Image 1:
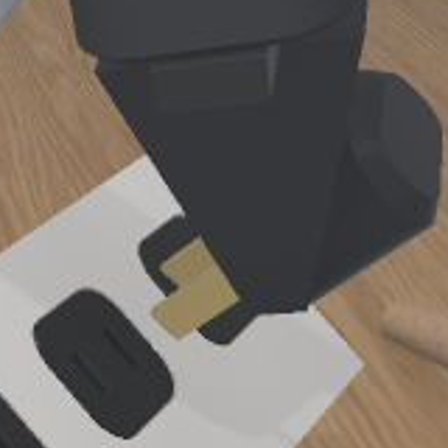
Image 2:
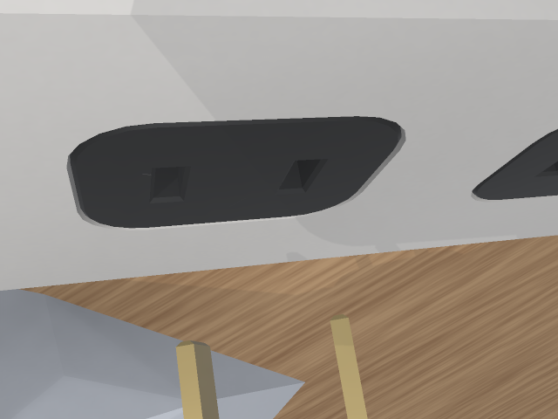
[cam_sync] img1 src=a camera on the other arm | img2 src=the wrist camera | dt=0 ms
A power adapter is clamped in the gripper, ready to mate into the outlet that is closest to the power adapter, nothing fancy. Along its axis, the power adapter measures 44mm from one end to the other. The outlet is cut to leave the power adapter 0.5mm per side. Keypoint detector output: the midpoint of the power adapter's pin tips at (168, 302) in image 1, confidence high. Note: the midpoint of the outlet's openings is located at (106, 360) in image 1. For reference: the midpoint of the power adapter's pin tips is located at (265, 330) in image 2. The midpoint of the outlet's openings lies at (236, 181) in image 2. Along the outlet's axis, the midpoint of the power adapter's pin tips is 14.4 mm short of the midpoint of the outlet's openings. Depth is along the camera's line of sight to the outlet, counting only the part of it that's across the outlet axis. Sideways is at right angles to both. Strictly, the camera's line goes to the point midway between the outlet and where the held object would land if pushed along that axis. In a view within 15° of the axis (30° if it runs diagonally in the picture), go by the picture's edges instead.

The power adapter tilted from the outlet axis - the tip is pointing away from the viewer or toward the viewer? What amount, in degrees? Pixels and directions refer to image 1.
1° toward
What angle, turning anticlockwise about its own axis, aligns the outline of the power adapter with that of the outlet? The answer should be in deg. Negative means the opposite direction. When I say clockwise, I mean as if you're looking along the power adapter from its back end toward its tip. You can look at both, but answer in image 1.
-19
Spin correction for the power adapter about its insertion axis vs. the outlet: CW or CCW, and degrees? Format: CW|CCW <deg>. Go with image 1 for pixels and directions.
CW 19
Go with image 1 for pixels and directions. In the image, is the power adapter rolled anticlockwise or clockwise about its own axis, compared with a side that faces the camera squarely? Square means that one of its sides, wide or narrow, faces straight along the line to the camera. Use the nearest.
Anticlockwise
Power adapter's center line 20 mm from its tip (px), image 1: (273, 230)
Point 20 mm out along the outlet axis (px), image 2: (269, 399)
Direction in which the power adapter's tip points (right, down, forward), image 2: [-0.16, -0.95, 0.26]
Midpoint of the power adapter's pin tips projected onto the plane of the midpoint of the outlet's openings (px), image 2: (241, 176)
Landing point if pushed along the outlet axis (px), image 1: (103, 354)
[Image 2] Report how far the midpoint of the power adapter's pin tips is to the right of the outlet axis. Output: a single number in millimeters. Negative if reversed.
0.6
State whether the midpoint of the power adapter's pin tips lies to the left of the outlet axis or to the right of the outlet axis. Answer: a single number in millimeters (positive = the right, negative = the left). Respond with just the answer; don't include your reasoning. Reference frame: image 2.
0.6
